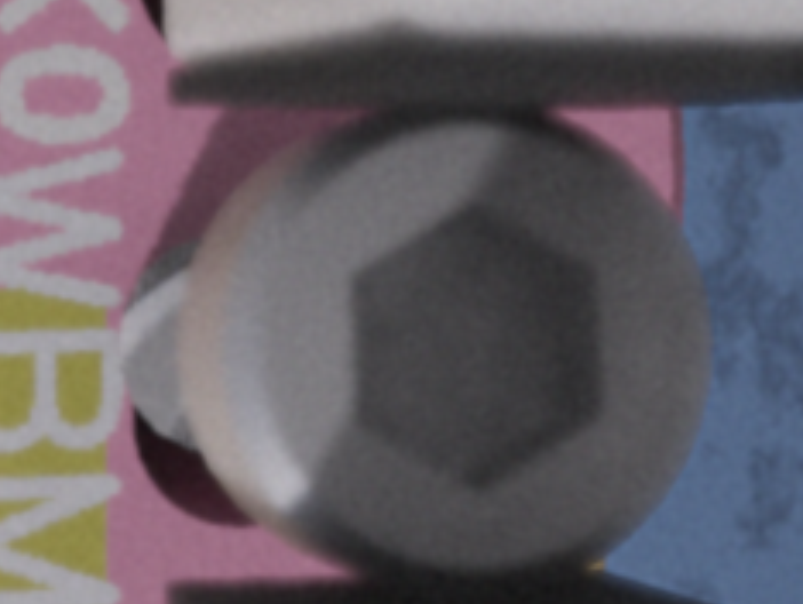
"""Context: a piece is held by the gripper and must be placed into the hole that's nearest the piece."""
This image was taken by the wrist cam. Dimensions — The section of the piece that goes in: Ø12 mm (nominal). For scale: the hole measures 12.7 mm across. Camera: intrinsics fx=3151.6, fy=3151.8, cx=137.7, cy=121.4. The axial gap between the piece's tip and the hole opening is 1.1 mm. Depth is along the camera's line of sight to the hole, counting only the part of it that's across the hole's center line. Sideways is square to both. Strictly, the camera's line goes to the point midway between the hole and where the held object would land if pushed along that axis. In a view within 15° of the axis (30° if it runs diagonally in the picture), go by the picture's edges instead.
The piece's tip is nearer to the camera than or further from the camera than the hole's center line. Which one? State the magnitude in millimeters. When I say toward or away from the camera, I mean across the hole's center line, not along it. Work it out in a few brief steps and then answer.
Tip at [222, 344], hole at [243, 413]
Gap along the axis ≈ 1.1 mm
Pushed straight in, it lands at [217, 342]
Its miss has a component of 57.2 px nearer to the camera
Scale that way ≈ 17.38 px/mm
Offset = 57.2 / 17.38 = 3.3 mm
=> Nearer, 3.3 mm
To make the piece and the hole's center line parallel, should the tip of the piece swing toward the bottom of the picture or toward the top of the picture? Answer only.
Up
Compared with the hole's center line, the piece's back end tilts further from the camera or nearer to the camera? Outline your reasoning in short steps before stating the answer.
If it were straight, the piece would be seen about 18° from end-on
It's seen about 9° from end-on
Its back end leans 18 - 9 = 9° nearer to the camera, so its tip points further from the camera
=> Nearer
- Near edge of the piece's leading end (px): [129, 296]
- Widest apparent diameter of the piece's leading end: 212 px
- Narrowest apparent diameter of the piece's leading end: 207 px
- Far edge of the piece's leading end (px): [314, 393]
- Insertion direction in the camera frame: [-0.24, -0.07, 0.97]
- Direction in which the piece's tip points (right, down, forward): [-0.14, 0.07, 0.99]
